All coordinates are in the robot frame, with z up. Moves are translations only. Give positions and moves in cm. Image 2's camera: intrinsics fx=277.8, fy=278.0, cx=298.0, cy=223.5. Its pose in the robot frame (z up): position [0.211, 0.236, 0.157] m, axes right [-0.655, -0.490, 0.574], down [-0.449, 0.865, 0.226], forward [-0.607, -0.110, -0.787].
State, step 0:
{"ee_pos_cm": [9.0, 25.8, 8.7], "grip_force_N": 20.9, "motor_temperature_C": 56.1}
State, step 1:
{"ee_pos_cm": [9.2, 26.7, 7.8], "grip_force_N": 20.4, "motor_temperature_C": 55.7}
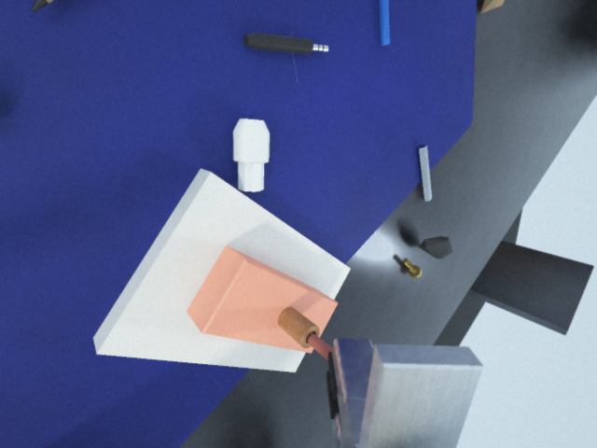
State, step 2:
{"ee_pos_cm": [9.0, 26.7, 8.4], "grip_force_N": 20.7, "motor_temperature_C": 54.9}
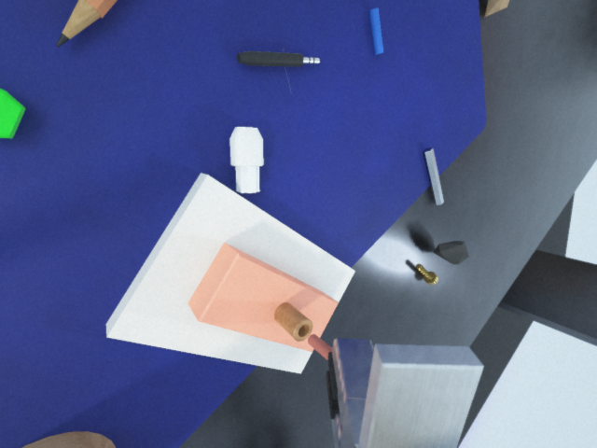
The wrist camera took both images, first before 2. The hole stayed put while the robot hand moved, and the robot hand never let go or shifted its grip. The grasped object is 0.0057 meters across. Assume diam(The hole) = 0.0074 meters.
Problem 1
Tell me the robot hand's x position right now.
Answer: 9.0
